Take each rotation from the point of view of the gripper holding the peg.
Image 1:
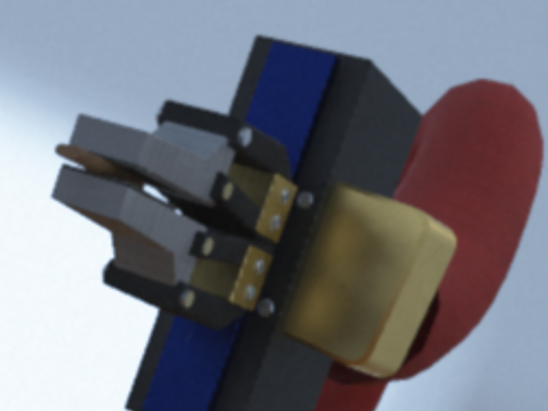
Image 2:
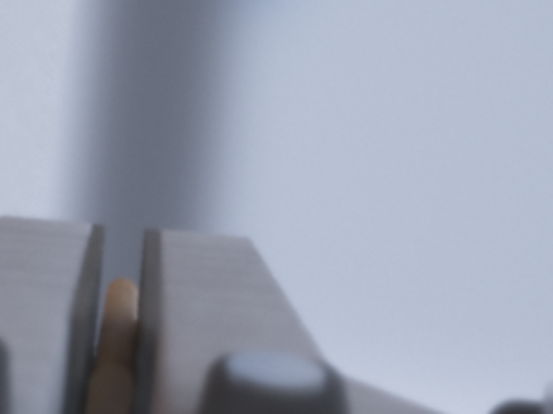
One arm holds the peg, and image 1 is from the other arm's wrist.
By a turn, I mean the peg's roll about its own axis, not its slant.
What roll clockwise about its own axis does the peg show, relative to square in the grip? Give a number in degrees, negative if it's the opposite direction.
4
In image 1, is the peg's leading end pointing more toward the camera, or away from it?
Toward
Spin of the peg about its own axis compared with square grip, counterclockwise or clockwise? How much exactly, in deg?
Clockwise, 4°
